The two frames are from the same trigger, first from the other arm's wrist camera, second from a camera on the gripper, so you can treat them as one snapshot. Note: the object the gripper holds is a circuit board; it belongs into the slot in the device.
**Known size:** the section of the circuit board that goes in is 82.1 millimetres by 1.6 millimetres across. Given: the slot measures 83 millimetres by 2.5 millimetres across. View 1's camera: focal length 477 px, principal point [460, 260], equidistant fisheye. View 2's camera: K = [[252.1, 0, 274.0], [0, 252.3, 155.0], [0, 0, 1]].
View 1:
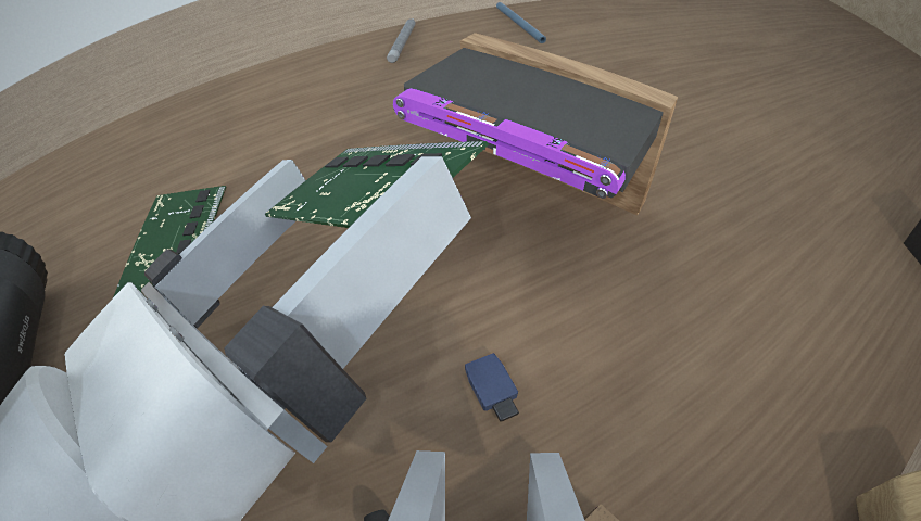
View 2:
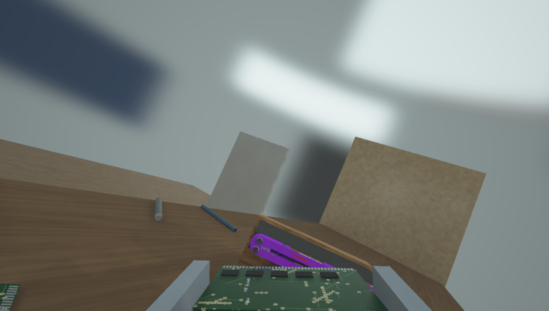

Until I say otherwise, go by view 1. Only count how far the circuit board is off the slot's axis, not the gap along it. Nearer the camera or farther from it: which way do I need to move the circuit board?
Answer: Nearer the camera.

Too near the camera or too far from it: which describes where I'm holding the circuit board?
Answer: Too far from it.

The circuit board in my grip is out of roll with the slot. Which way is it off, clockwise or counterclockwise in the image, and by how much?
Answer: Counterclockwise, by 23°.

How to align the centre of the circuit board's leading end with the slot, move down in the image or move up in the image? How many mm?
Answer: Down, 22.8 mm

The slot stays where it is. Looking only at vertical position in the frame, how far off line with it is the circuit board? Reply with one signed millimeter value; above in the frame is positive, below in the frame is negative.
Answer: +22.8 mm

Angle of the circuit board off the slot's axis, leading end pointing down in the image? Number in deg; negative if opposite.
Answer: 0

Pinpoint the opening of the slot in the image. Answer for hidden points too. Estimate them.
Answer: [498, 142]

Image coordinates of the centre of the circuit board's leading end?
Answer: [407, 146]

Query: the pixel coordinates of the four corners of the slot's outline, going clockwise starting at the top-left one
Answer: [420, 111], [589, 176], [588, 181], [420, 116]

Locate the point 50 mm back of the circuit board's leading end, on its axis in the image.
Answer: [319, 219]

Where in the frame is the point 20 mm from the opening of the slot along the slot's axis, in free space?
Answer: [472, 166]

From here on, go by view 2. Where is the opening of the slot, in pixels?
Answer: [324, 275]

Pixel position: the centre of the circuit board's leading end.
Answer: [287, 268]

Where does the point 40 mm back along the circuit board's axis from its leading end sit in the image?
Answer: [289, 298]

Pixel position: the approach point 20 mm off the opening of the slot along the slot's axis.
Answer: [329, 287]

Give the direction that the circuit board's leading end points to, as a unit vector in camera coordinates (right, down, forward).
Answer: [0.03, 0.09, 1.00]

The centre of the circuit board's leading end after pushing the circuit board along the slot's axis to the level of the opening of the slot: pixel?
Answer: [286, 256]

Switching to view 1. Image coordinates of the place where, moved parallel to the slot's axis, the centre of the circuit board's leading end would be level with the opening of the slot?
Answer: [441, 120]
